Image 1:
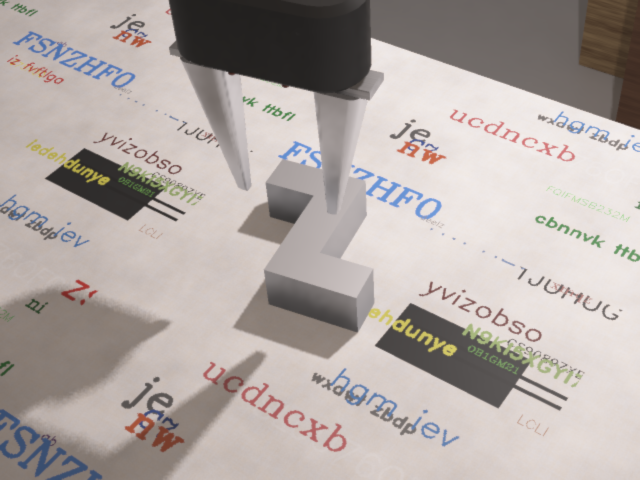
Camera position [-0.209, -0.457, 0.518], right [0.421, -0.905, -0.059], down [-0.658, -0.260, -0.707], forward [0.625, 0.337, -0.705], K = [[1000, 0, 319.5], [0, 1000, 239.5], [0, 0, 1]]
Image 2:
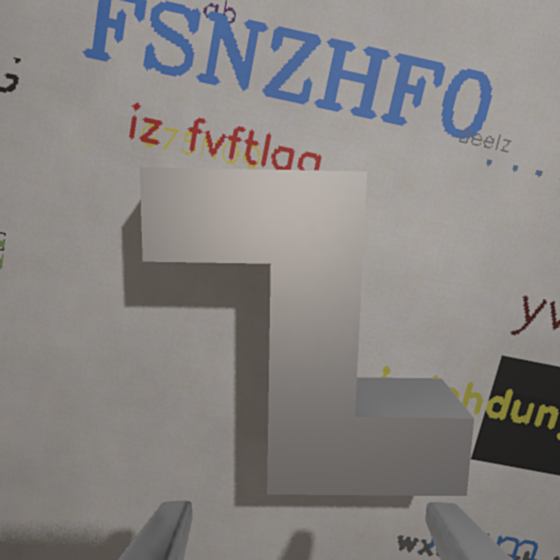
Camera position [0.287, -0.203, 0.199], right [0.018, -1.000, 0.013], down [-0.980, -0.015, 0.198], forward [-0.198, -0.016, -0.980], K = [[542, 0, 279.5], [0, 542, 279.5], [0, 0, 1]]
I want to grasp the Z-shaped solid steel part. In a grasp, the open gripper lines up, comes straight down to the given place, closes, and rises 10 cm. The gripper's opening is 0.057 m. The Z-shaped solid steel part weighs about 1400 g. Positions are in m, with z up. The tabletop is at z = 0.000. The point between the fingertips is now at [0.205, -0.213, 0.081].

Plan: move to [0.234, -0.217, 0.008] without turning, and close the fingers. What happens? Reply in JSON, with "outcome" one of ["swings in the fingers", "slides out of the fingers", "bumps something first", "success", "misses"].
{"outcome": "success"}
